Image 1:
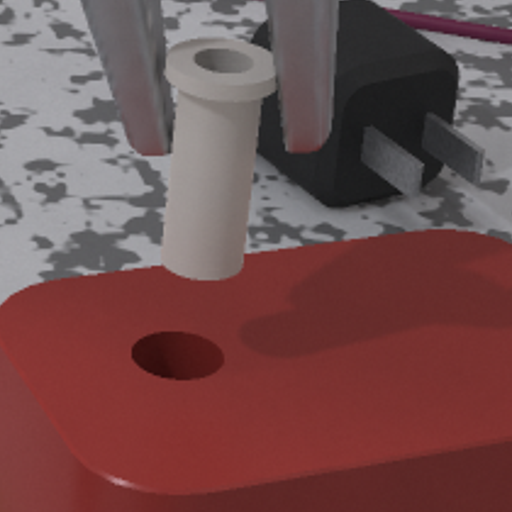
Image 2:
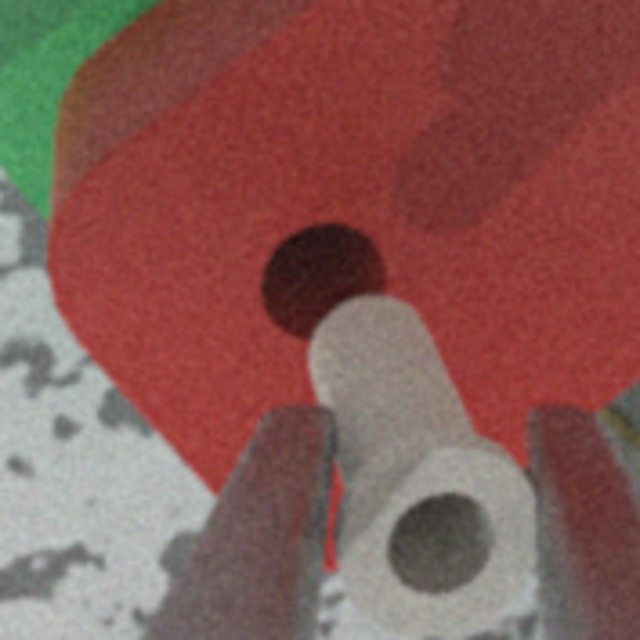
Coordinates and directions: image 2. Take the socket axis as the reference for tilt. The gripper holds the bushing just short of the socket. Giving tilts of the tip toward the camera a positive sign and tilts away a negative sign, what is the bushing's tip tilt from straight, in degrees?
-1.6°
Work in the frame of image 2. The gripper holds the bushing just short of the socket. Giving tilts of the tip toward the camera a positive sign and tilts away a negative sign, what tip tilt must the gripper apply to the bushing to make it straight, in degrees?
+1.6°
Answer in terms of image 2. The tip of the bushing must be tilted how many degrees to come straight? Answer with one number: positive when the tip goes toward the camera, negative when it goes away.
+1.6°
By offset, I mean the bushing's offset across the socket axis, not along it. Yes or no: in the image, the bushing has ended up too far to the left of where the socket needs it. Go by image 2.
No
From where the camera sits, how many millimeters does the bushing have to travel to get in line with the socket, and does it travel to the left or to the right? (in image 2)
2 mm, to the left
